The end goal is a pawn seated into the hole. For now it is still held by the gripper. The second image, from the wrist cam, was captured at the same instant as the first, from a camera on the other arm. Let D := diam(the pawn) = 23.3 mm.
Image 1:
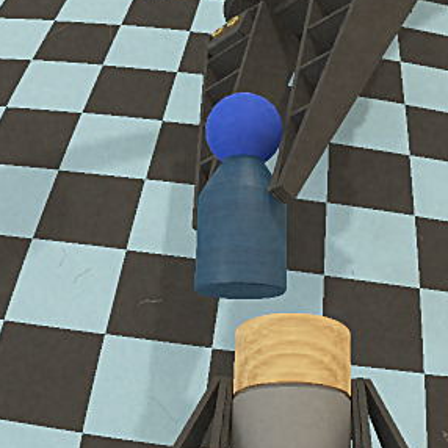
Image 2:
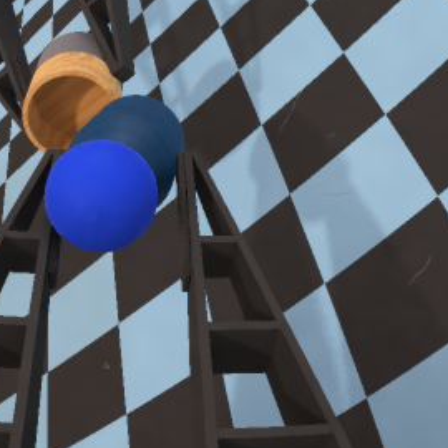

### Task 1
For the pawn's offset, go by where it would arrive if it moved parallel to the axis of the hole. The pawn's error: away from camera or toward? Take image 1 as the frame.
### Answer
Away from the camera.

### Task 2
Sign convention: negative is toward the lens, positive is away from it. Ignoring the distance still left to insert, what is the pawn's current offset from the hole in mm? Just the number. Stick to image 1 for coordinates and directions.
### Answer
11.2

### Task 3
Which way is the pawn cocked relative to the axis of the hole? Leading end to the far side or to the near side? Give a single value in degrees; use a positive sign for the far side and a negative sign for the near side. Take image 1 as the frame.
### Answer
15

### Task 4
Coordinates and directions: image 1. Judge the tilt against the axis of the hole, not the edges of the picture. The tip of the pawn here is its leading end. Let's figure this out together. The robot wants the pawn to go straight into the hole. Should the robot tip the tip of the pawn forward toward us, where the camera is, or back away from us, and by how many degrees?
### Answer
Forward toward us, 15 degrees.
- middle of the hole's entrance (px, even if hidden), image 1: [292, 335]
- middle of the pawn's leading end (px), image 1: [240, 292]
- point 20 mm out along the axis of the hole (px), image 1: [293, 258]
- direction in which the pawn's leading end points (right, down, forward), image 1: [-0.01, 0.99, -0.15]
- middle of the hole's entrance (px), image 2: [71, 117]
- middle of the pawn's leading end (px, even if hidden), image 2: [137, 141]
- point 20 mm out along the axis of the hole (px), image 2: [65, 150]
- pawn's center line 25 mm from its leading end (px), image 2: [119, 168]
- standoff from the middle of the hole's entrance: 15.5 mm
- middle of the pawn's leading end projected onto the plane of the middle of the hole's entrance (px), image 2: [136, 116]
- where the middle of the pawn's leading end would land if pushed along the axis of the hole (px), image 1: [237, 350]

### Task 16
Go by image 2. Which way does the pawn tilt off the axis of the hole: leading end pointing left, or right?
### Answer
right

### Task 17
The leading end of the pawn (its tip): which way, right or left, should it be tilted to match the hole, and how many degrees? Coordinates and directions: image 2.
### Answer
Left, 10°
